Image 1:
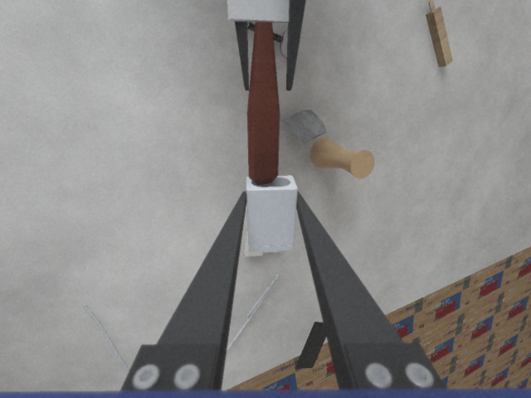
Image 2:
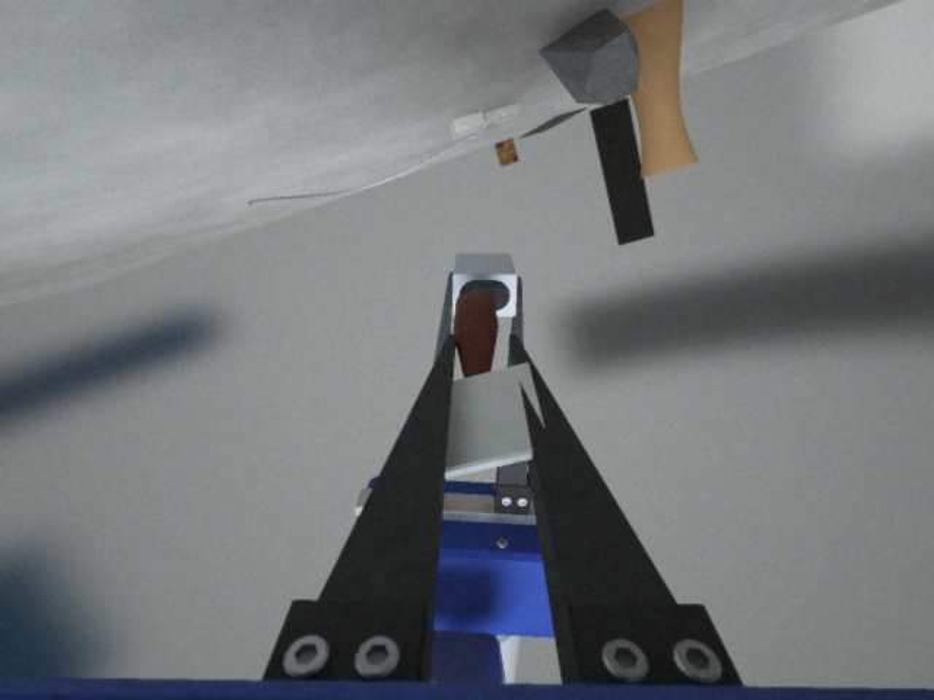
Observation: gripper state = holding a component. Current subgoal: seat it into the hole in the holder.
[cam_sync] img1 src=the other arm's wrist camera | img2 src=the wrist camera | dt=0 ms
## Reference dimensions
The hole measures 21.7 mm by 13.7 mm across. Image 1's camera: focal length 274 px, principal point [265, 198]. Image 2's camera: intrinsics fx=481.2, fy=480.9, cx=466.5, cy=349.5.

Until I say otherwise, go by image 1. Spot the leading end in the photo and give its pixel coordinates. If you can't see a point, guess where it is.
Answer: [263, 182]
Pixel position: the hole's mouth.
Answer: [270, 182]
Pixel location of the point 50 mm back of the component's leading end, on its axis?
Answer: [263, 83]
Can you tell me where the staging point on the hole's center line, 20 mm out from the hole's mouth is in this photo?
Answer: [271, 146]
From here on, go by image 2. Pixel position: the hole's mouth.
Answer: [484, 295]
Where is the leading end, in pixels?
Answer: [475, 297]
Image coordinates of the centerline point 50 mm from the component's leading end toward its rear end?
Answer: [476, 344]
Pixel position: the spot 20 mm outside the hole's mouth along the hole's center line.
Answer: [485, 311]
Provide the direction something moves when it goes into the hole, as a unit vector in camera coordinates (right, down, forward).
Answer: [0.01, -0.40, 0.92]
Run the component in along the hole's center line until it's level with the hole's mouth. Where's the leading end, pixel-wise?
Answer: [475, 297]
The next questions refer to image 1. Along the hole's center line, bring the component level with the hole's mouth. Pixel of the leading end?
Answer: [263, 182]
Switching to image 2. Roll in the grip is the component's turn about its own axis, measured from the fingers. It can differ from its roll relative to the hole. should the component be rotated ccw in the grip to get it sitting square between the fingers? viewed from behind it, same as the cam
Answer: no
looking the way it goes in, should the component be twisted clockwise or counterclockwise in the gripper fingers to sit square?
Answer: clockwise
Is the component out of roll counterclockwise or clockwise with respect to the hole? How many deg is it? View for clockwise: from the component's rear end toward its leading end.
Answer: counterclockwise, 16 degrees
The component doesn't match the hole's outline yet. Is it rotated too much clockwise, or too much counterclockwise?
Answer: It's rotated too much counterclockwise.
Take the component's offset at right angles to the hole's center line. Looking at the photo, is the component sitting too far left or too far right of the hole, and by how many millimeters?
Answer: Too far left, 4.1 mm
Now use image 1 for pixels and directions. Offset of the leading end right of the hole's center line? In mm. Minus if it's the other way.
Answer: -4.0
